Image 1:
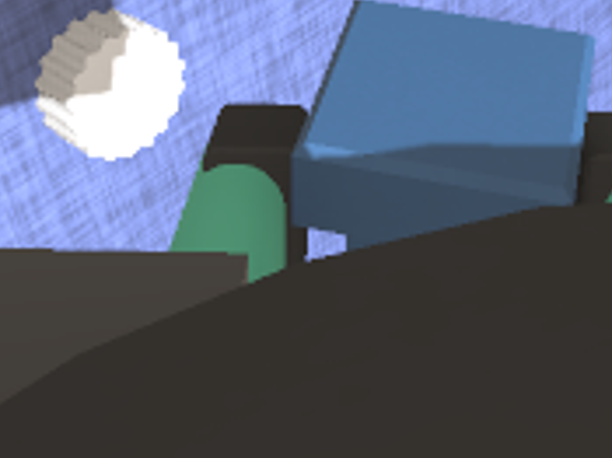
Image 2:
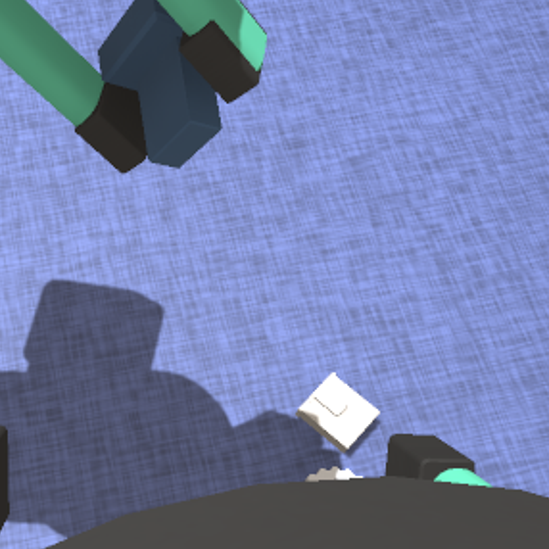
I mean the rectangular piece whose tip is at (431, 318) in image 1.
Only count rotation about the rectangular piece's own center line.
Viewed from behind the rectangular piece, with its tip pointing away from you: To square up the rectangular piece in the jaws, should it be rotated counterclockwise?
Yes
